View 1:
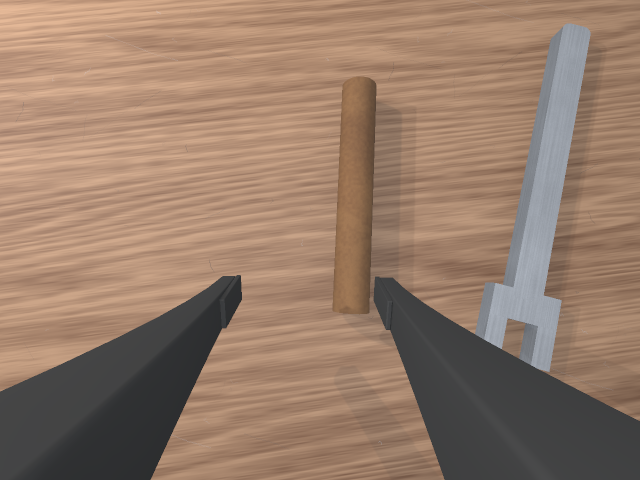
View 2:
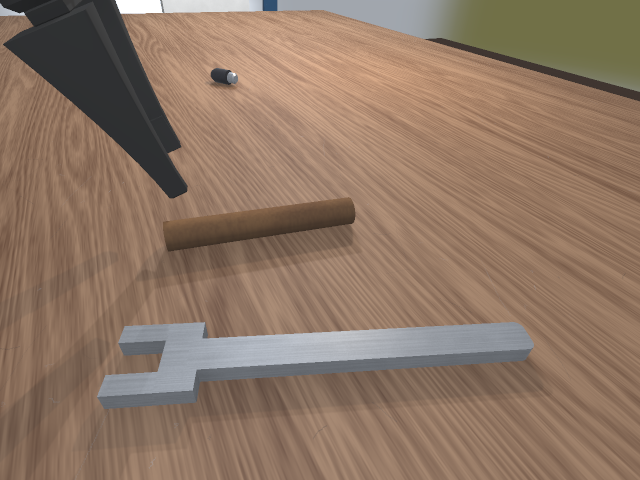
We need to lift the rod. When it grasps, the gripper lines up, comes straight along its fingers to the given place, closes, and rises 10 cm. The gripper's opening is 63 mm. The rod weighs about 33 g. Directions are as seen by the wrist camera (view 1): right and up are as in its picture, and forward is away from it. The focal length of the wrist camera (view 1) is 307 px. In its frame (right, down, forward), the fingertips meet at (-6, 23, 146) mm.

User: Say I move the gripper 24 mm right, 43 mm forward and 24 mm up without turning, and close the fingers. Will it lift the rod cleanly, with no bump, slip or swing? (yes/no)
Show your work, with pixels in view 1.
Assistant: Open fingertips: (298, 238) and (400, 239)
Their height above the table: 11 mm
Way in: clear.
The fingers overlap it by 14 mm from their tips.
Width at the pads: 21 mm
Once gripped, the pads press on it about 5° from head-on.
Weight: about 33 g
Center of mass: (355, 195)
The pads can hold that.
Answer: yes

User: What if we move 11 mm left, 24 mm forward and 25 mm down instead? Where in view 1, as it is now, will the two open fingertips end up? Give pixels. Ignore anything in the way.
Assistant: (232, 325) and (346, 326)

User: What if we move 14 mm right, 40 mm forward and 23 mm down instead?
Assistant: (281, 315) and (385, 316)

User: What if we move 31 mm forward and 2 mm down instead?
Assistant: (255, 281) and (364, 282)

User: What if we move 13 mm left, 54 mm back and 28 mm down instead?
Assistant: (153, 408) and (363, 409)

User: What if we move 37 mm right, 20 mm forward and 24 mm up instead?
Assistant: (319, 236) and (434, 237)

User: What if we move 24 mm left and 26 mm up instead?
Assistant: (191, 232) and (324, 233)

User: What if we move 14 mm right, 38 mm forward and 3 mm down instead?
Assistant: (282, 283) and (386, 284)
